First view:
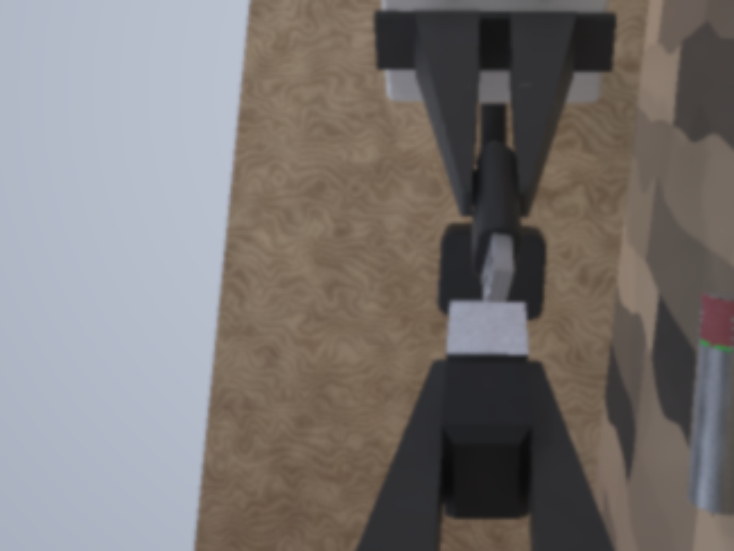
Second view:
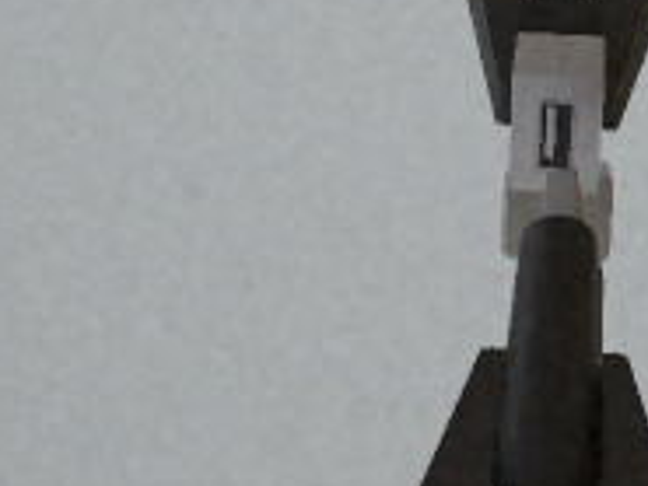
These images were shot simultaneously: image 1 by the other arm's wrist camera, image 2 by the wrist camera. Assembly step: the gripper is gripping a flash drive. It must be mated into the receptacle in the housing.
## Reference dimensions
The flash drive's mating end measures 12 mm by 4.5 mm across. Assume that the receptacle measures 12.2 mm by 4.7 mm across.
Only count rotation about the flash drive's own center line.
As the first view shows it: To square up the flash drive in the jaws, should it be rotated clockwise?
no
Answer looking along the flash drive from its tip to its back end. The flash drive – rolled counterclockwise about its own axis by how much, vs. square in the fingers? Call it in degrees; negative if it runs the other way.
-11
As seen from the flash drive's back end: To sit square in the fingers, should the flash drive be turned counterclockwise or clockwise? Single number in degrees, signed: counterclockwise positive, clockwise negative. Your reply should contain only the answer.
-11
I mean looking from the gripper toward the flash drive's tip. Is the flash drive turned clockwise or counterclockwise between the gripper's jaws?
counterclockwise
